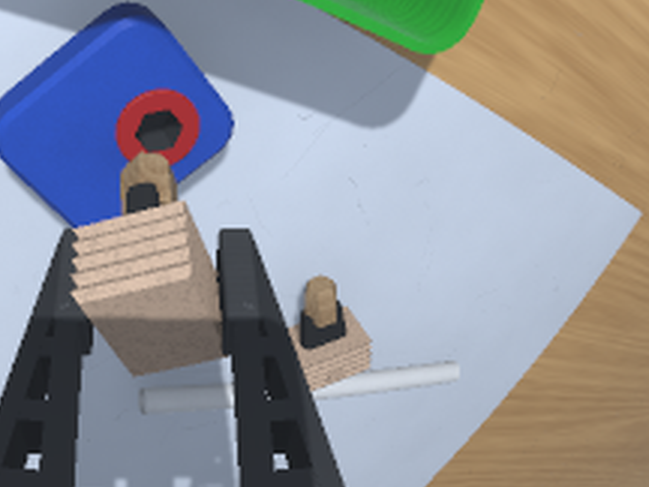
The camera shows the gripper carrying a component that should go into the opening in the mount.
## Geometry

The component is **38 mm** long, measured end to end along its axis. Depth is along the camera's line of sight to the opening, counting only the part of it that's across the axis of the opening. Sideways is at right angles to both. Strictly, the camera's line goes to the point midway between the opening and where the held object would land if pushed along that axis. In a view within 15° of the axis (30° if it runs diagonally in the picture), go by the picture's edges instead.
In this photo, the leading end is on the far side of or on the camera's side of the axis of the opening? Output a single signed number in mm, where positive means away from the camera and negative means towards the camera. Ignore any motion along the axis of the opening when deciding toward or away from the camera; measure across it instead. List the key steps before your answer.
Leading end at [147, 166], opening at [159, 131]
Gap along the axis ≈ 26.9 mm
Pushed straight in, it lands at [120, 111]
Its miss has a component of 36.2 px towards the camera
Scale that way ≈ 3.78 px/mm
Offset = 36.2 / 3.78 = 9.6 mm
So: -9.6
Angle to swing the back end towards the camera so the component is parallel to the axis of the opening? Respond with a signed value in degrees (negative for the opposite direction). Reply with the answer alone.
9
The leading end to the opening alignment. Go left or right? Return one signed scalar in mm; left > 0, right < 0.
-5.7
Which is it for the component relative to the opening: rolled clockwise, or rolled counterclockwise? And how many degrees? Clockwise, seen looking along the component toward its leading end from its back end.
Clockwise, 16 degrees
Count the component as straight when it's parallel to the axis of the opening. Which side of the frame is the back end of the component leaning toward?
Left
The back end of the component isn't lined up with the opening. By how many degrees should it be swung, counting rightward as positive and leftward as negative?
+16°
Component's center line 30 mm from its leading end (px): [155, 290]
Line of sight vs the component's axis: 44 degrees
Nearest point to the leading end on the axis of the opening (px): [191, 188]
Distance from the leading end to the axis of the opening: 11.2 mm
